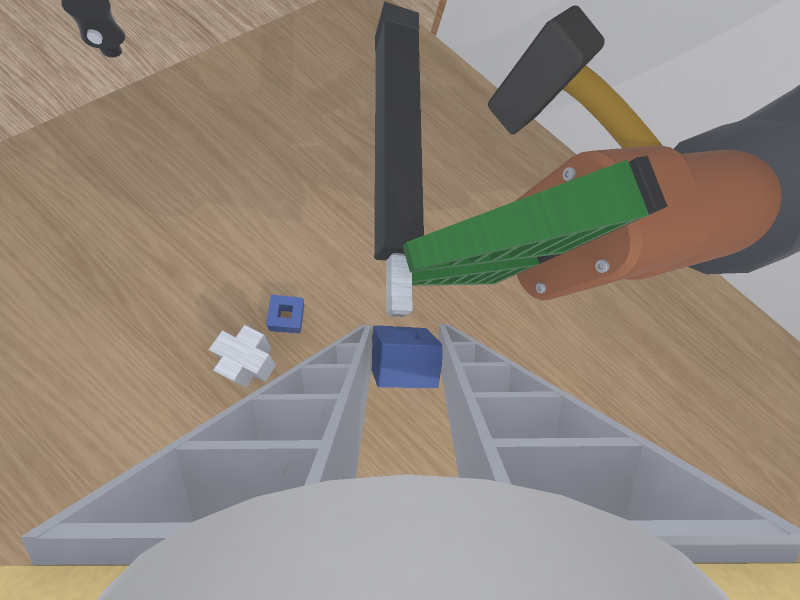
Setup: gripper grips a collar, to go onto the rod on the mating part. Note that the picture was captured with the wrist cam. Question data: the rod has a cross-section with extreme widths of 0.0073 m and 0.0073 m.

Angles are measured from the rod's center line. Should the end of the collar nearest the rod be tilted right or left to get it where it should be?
left
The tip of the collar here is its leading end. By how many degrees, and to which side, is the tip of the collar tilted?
8° to the right
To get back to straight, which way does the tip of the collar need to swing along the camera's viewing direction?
Away from the camera
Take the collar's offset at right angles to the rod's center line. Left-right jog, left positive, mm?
2.7 mm
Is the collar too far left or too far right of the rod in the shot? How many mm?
Right, 2.7 mm
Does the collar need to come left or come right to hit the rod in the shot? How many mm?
Left, 2.7 mm
